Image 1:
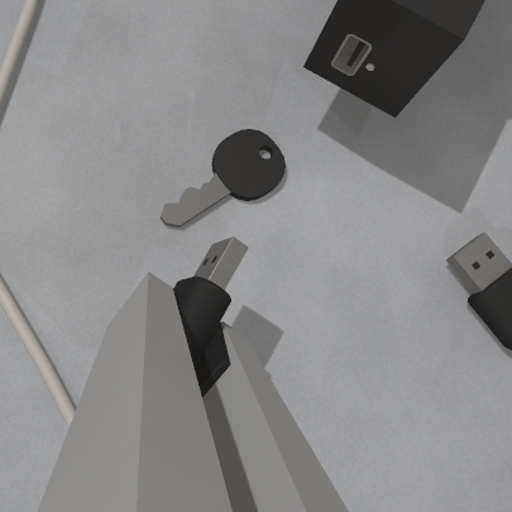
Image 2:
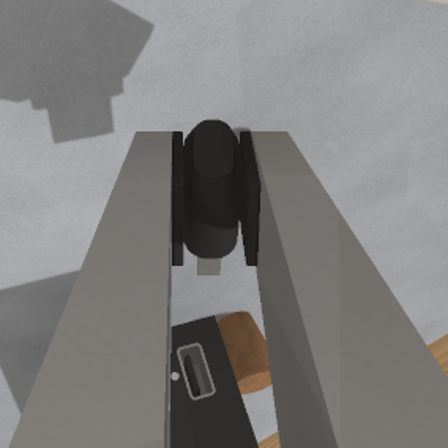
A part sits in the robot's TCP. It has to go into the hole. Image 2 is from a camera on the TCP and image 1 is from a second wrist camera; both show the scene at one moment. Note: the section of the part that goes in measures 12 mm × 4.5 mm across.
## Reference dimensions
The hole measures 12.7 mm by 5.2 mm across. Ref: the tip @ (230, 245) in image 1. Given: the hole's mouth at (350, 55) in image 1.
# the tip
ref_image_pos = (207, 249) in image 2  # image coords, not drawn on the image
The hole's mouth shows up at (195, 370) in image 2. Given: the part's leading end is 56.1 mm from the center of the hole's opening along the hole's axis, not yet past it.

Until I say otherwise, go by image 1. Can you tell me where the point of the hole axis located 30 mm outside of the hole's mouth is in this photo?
(294, 154)
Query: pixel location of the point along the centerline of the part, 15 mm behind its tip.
(198, 300)
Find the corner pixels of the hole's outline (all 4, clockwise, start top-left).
(350, 35), (370, 45), (351, 75), (332, 64)
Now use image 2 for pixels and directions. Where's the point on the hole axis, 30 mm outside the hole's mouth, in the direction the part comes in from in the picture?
(197, 318)
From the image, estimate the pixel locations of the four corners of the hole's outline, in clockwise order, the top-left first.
(178, 350), (198, 344), (213, 392), (193, 397)
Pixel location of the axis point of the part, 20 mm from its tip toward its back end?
(210, 193)
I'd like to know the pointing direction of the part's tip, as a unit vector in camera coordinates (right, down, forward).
[0.00, 0.61, 0.79]
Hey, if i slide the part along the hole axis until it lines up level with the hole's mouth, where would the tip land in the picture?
(201, 360)
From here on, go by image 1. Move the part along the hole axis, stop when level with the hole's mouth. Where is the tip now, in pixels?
(339, 56)
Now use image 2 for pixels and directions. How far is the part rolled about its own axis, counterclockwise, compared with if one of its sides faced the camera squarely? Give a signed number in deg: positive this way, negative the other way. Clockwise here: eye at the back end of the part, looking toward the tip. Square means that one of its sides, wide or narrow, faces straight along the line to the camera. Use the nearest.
4
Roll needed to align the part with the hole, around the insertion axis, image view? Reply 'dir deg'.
ccw 16
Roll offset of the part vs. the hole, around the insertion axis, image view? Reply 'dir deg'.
cw 16
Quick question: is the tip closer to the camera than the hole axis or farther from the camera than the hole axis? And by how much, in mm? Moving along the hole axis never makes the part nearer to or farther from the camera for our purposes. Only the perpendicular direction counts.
2.9 mm farther
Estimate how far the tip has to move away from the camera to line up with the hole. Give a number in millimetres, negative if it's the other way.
-2.9
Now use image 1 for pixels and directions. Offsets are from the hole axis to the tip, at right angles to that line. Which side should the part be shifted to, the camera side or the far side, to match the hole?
The camera side, 2.2 mm.
